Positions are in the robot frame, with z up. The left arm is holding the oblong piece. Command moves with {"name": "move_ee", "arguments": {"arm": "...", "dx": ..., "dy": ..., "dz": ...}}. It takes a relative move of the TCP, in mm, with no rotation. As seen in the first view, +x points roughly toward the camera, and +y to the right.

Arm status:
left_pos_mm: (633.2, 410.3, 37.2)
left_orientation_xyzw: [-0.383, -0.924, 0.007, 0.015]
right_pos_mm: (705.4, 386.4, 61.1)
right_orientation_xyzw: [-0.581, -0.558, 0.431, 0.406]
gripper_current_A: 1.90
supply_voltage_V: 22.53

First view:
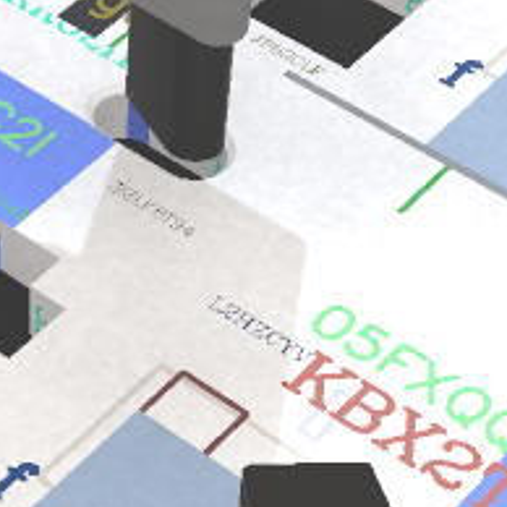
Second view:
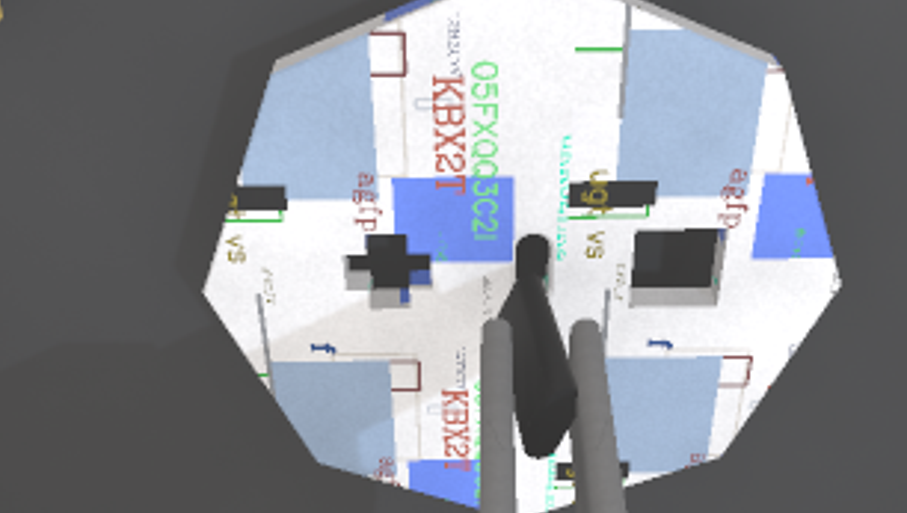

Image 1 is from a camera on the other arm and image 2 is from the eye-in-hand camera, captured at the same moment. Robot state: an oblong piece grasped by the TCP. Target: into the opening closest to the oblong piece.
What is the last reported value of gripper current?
1.90 A
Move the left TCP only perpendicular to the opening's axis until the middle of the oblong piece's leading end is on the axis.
{"name": "move_ee", "arguments": {"arm": "left", "dx": -4.1, "dy": -0.5, "dz": 0.0}}
